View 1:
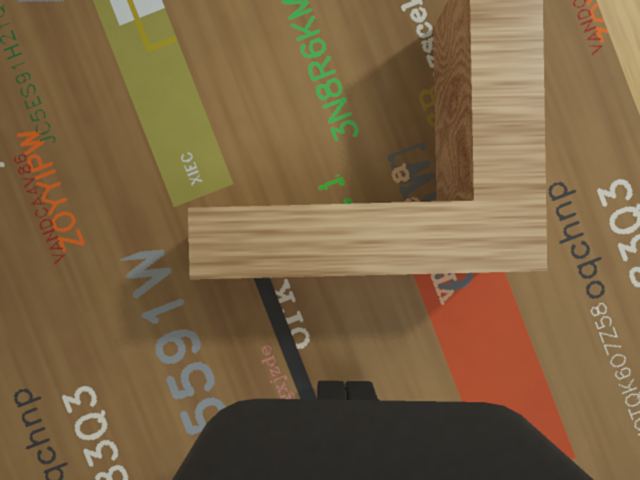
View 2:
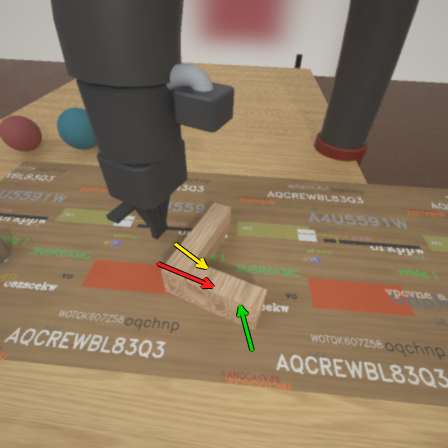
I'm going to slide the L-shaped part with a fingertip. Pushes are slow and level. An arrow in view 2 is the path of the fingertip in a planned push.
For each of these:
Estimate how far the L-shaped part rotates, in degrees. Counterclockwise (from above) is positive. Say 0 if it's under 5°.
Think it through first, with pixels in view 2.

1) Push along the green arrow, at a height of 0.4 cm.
Center of mass: [208, 263]
Path: [251, 349] to [240, 307]
Looking along the push, its line passes 2.2 cm right of the center of mass.
Pushing on the right turns it counterclockwise.
Answer: 20
